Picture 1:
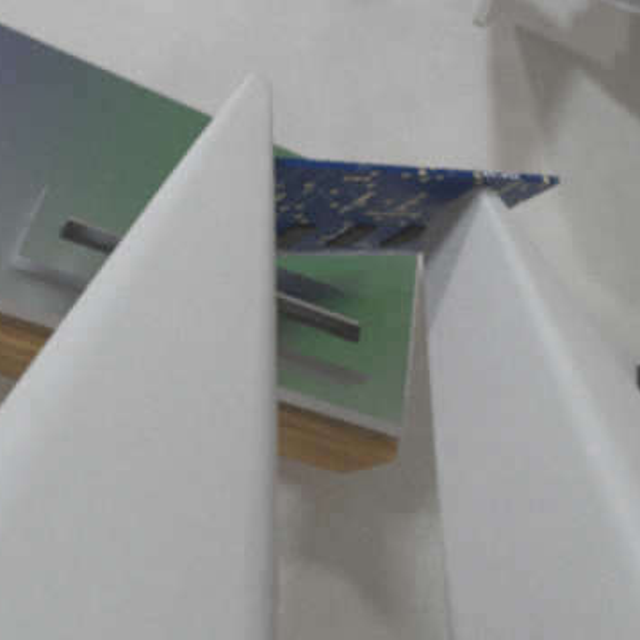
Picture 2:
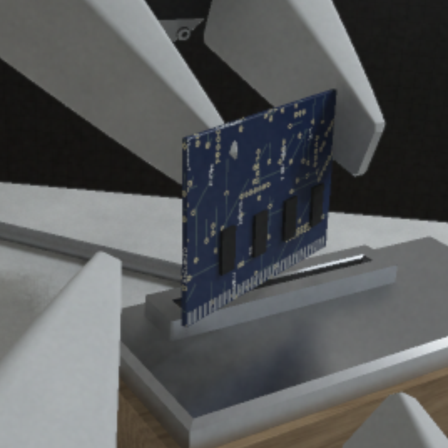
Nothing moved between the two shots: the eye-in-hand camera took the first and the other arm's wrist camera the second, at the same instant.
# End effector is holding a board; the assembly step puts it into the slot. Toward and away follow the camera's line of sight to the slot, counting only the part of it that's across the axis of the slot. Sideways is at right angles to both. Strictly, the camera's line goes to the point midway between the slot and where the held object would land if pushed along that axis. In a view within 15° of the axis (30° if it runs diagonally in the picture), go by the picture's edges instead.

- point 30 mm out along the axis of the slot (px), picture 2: [287, 183]
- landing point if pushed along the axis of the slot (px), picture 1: [285, 262]
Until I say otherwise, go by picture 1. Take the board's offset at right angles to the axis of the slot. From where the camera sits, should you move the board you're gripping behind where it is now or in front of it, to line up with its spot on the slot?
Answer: In front
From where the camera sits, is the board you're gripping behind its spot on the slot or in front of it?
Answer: Behind
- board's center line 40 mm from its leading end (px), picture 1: [403, 188]
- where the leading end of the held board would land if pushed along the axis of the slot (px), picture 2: [259, 302]
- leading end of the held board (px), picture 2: [261, 282]
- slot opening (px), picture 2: [278, 279]
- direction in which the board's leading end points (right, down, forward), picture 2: [-0.04, 0.92, 0.38]
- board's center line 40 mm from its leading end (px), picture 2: [267, 142]
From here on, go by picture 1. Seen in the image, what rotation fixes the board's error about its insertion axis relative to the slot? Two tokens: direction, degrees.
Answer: clockwise 21
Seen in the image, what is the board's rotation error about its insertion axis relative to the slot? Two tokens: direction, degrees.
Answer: anticlockwise 21
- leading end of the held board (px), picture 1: [298, 253]
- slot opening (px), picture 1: [221, 283]
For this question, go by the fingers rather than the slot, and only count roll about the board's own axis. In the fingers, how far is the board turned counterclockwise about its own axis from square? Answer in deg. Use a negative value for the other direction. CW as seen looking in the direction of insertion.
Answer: +21
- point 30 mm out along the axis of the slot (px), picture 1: [287, 234]
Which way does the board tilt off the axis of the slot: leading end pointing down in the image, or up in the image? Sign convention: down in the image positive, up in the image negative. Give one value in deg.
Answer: -2
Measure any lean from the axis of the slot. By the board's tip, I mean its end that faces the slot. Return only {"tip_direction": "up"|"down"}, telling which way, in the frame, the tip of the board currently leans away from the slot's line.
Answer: {"tip_direction": "up"}
